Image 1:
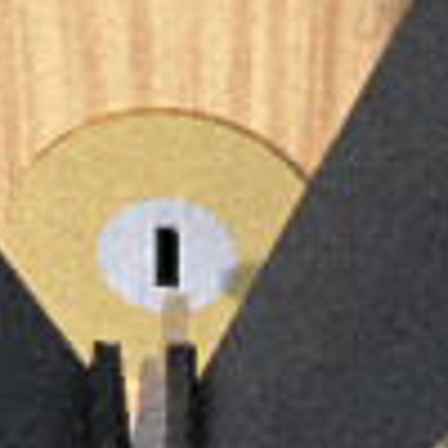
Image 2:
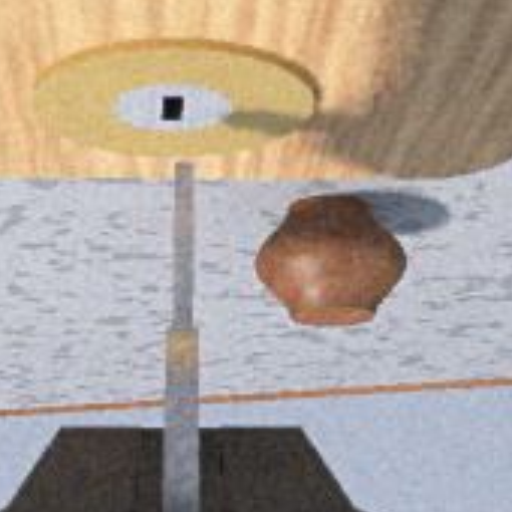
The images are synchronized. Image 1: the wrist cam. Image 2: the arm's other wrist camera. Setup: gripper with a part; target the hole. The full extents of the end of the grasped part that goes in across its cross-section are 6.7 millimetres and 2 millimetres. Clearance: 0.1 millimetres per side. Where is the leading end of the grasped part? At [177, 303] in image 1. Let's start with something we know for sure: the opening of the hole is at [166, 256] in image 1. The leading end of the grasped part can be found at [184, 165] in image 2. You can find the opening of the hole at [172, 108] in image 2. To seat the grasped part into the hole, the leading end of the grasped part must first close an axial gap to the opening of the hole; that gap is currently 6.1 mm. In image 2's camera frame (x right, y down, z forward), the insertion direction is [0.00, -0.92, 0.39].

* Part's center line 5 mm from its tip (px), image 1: [175, 338]
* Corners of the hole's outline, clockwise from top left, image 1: [153, 224], [178, 225], [178, 287], [154, 287]
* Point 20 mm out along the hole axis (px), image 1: [157, 394]
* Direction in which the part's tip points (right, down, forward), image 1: [-0.02, -0.73, 0.68]
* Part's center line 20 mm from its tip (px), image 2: [182, 356]
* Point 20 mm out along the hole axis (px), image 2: [172, 293]
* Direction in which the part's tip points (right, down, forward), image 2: [0.01, -0.93, 0.38]
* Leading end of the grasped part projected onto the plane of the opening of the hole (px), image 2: [184, 110]
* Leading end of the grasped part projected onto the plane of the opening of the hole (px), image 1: [180, 263]
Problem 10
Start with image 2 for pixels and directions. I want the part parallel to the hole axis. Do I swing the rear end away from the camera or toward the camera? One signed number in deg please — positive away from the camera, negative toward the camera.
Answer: -1
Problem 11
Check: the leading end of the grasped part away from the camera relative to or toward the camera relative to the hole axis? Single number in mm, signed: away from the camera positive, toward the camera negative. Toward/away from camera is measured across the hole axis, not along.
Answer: 1
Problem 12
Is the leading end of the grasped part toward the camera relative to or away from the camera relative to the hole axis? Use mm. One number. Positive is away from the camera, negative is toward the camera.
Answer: 1
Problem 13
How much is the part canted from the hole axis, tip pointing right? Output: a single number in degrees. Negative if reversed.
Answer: 1
